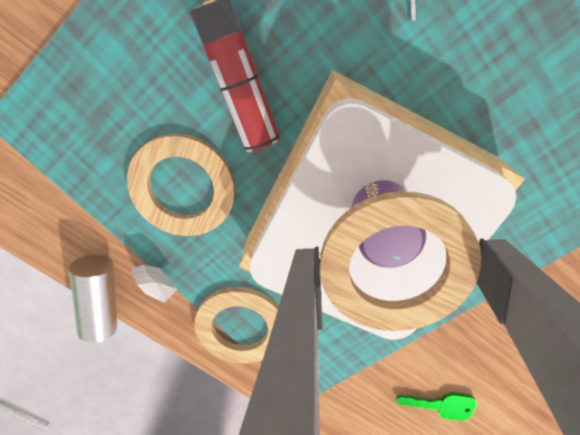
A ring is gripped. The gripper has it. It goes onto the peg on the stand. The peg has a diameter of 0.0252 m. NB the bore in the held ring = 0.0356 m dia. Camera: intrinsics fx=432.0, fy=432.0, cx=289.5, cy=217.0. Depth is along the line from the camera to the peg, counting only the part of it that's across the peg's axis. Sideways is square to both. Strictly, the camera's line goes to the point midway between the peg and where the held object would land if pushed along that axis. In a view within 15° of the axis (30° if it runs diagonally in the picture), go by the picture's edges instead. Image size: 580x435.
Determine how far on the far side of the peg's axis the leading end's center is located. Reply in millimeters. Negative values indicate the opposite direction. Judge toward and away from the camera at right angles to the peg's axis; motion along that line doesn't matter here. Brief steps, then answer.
Leading end at [396, 261], peg at [392, 242]
Gap along the axis ≈ 2.9 mm
Pushed straight on, it lands at [395, 257]
Its miss has a component of 15.4 px away from the camera
Scale that way ≈ 2.31 px/mm
Offset = 15.4 / 2.31 = 6.7 mm
=> 6.7
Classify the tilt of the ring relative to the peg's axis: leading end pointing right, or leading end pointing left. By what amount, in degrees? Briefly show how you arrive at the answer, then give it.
Leading end at [396, 261]
10 mm back along its center line: [401, 277]
If it were straight, that would be at [401, 276]
The difference has a component of 0.0 px left
At about 2.94 px/mm, that's 0.0 / 2.94 = 0.0 mm
Its rear end leans asin(0.0 / 10) = 0° that way
=> 0 degrees
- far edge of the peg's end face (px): [400, 265]
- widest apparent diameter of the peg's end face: 59 px
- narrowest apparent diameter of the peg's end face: 49 px
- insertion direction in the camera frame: [0.05, -0.44, 0.90]
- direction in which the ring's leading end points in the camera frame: [0.05, -0.45, 0.89]
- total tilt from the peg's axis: 0 degrees
